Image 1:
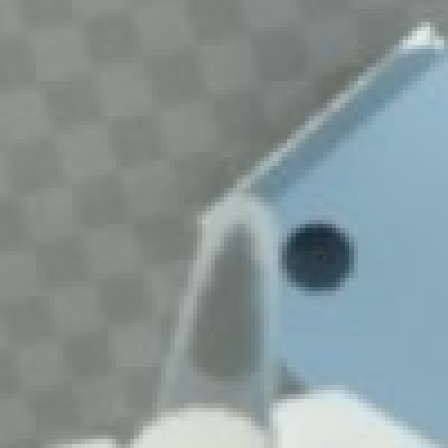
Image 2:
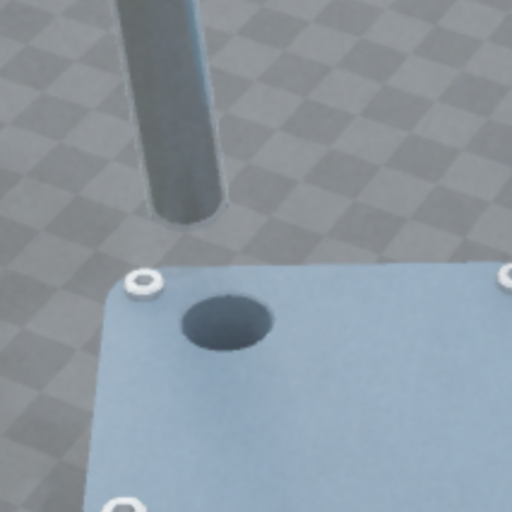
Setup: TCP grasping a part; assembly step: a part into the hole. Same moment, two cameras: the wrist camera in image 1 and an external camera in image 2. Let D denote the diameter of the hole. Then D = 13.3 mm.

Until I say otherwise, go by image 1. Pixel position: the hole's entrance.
(317, 258)
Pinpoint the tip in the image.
(241, 227)
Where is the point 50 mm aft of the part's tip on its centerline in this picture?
(227, 328)
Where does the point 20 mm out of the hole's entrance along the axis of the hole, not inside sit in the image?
(326, 284)
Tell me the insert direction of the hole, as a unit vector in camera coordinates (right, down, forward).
[0.06, -0.34, 0.94]
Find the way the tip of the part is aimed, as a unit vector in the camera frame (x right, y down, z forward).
[0.09, -0.41, 0.91]
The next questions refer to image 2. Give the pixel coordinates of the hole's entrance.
(226, 320)
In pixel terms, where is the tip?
(189, 209)
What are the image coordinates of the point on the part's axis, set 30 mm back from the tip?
(161, 40)
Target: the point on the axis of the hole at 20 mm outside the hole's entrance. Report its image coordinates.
(220, 210)
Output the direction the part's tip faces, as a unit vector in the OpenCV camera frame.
[0.01, 0.76, 0.65]
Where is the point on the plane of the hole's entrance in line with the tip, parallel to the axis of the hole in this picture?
(192, 260)
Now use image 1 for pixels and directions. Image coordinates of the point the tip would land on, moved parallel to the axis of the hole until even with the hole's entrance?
(241, 217)
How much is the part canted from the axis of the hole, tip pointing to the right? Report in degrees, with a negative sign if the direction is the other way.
2
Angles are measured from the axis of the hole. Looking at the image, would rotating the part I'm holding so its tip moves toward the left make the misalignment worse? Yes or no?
No
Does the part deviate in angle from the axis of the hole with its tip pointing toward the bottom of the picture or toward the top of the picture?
Up
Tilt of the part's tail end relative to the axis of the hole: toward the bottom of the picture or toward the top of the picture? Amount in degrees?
Down, 4°
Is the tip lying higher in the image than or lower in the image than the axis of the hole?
Higher
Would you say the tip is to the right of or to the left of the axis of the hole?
Left
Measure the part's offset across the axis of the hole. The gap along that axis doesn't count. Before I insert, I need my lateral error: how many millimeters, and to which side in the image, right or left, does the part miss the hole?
14 mm, left
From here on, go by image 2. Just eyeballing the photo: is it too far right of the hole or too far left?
It's too far left.
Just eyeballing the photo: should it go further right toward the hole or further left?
It should go further right.
